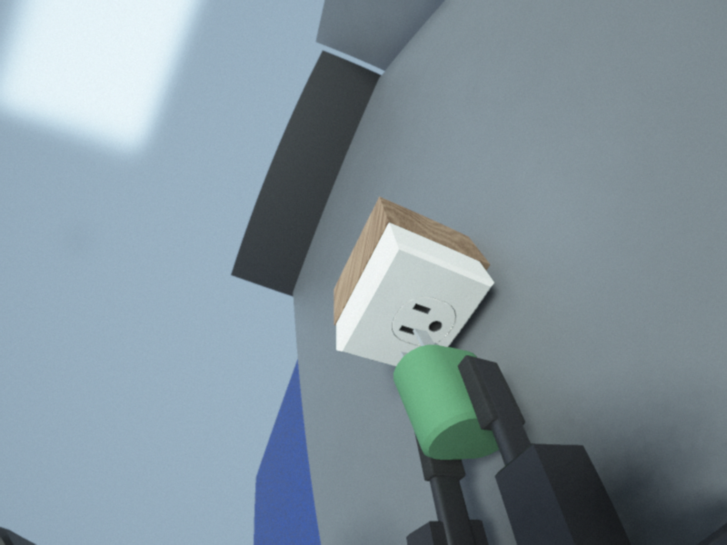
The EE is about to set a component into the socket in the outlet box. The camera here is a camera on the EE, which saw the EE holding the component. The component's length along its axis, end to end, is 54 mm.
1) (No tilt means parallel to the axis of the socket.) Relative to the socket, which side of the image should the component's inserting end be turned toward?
Right
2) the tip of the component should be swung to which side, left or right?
right
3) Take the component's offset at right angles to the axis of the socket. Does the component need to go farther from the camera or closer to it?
Closer to the camera, by 4.0 mm.
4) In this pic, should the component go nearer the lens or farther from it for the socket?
Nearer
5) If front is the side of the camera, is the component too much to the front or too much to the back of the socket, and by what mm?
Too much to the back, 4.0 mm.
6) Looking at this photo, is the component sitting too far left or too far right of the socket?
It's sitting too far left.
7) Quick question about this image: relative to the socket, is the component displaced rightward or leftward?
It's displaced leftward.
